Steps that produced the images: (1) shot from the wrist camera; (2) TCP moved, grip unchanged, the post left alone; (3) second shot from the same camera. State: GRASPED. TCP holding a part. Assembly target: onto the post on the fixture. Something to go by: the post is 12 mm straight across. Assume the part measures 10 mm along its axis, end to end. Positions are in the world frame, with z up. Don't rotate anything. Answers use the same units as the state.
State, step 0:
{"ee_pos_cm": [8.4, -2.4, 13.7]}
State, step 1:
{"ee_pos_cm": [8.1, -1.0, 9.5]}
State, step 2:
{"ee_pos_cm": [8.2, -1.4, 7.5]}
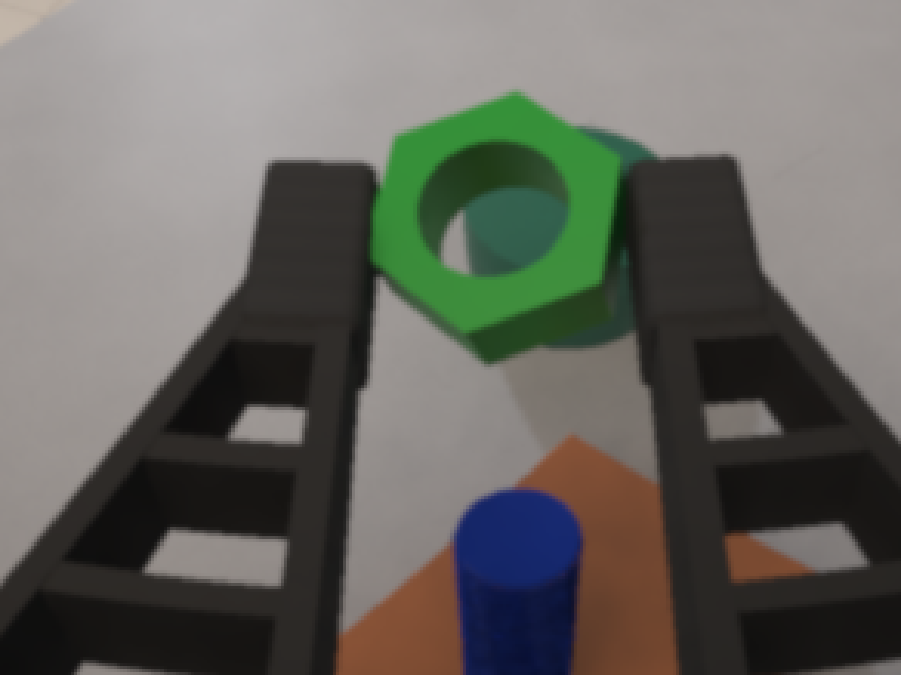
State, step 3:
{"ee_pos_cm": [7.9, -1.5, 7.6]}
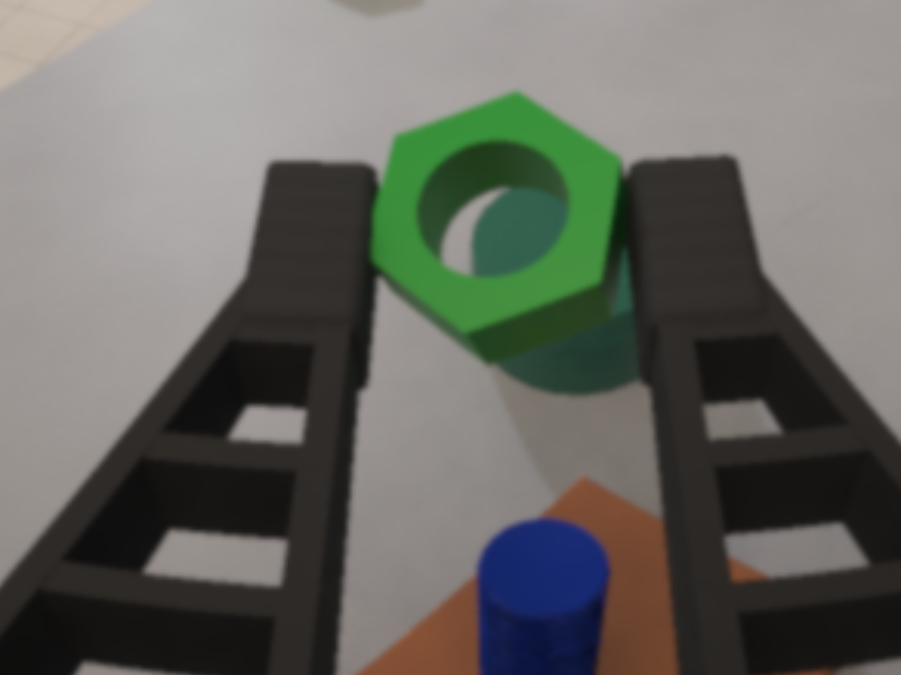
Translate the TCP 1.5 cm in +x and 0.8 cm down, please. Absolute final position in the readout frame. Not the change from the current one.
[9.4, -1.5, 6.8]
